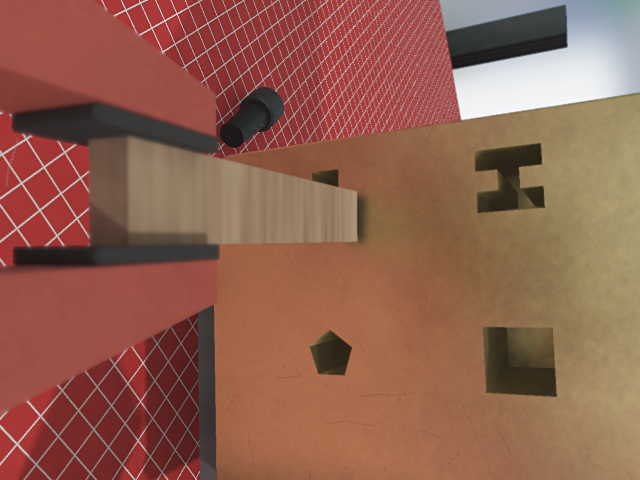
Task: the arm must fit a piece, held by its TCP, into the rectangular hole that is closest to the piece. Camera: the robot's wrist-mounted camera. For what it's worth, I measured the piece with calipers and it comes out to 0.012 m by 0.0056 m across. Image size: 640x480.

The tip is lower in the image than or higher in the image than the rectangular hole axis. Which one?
lower
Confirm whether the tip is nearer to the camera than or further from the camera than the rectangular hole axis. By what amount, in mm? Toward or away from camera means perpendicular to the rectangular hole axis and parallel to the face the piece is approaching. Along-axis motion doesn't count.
8.0 mm nearer
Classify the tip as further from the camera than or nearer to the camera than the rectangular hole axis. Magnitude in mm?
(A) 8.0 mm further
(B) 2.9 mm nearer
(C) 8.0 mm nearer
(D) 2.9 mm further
C
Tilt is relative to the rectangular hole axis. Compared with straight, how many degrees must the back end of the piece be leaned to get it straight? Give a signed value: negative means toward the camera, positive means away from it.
+4°
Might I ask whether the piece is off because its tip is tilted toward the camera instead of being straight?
No
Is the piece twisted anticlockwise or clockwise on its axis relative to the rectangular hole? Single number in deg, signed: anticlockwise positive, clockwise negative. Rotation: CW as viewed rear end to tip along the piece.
-3
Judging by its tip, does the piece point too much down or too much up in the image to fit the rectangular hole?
up
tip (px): [345, 216]
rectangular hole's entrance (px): [325, 197]
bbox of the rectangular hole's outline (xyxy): [312, 169, 339, 225]
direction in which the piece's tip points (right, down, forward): [0.38, 0.00, 0.92]
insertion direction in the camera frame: [0.44, 0.05, 0.90]
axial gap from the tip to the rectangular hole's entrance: 2.9 mm
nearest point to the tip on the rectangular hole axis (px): [320, 196]
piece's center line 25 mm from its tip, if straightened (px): [296, 205]
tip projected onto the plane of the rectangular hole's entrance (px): [350, 217]
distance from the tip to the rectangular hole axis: 8.7 mm
